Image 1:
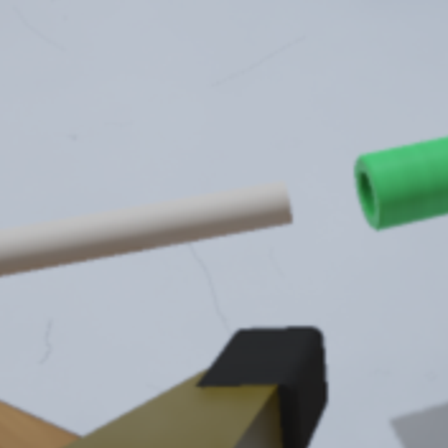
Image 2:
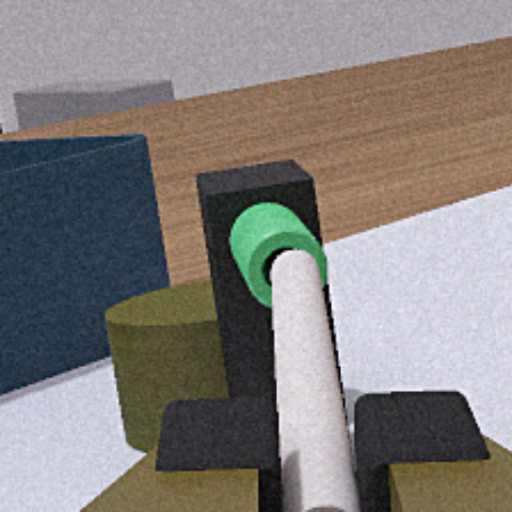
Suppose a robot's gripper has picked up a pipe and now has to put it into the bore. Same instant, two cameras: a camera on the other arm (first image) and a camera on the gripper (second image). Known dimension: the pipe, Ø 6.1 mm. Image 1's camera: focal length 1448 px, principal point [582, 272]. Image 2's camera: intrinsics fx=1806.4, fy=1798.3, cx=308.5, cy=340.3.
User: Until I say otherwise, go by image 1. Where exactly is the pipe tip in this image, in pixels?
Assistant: [287, 202]

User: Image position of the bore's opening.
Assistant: [366, 193]

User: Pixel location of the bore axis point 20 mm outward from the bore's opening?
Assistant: [226, 225]

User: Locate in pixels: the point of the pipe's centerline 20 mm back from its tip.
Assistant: [137, 229]

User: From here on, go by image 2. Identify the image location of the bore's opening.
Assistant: [287, 270]

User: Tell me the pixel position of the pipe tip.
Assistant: [295, 273]

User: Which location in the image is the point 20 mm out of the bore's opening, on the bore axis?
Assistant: [304, 297]

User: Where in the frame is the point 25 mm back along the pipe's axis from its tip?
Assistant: [300, 317]

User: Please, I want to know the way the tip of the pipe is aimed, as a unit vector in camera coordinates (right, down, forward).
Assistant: [-0.03, -0.24, 0.97]

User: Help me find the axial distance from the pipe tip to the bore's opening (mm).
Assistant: 11.4

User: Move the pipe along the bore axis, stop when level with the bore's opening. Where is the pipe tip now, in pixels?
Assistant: [285, 258]

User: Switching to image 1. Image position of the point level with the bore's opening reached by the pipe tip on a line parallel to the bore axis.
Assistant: [366, 185]

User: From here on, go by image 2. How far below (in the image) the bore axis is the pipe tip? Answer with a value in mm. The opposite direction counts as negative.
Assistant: -1.5

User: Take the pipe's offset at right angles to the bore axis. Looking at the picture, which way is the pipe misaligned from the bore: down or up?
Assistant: Up

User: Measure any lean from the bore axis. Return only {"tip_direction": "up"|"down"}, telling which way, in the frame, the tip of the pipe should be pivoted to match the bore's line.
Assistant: {"tip_direction": "down"}

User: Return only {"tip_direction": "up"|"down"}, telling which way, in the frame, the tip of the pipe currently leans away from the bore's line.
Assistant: {"tip_direction": "up"}
